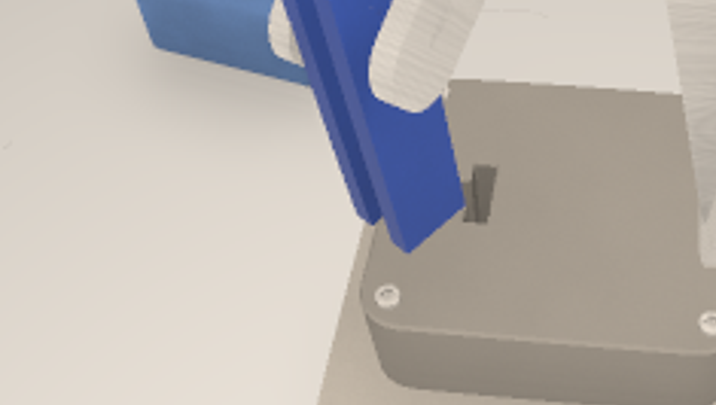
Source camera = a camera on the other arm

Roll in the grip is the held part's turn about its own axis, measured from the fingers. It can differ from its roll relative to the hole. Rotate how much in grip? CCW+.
+10°
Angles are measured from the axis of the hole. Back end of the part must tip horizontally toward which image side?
Right
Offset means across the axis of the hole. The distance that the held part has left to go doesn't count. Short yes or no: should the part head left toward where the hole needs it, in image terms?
No
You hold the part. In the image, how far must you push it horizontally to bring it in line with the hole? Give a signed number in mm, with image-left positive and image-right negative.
-8.1 mm
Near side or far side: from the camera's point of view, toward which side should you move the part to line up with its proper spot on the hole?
Far side
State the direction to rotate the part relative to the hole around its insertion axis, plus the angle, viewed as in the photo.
counterclockwise, 37°
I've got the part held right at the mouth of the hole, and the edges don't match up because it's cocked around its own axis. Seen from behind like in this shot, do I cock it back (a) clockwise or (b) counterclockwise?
b
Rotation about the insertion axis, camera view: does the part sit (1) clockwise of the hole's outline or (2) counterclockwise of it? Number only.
1
